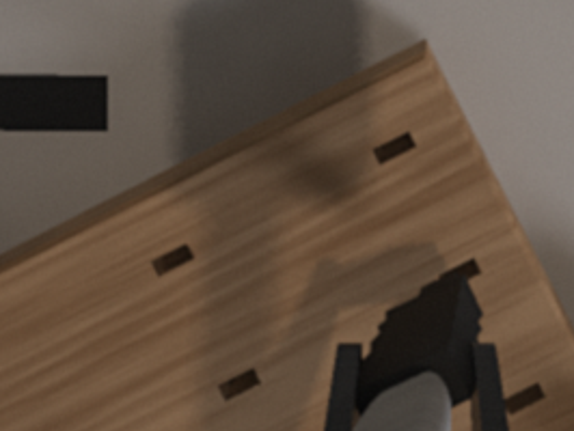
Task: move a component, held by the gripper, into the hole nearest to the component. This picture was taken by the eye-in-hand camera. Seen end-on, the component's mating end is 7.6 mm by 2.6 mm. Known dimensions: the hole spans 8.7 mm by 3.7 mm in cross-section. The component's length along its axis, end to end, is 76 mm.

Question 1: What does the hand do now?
Tilt the component's back end 5.7 degrees right and 9.9 degrees to the far side, pivoting on its tip. Shift the component 3.5 mm right and 3.6 mm to the far side. Then push it straight in.

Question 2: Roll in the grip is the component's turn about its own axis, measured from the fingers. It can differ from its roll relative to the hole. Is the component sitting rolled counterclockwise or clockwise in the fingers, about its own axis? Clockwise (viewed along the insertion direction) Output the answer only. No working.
Counterclockwise

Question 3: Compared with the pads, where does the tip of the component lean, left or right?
Right

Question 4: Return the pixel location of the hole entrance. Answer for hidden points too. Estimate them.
(459, 274)

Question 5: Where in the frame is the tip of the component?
(442, 281)

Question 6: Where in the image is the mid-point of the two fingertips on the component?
(416, 359)

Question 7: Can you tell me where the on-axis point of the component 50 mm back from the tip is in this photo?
(411, 391)

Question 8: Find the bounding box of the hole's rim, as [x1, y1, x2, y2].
[436, 257, 481, 291]

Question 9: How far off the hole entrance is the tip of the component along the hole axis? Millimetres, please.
10.4 mm

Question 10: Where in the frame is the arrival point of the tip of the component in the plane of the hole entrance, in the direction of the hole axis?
(441, 259)

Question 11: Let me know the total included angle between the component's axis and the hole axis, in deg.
11.4 degrees
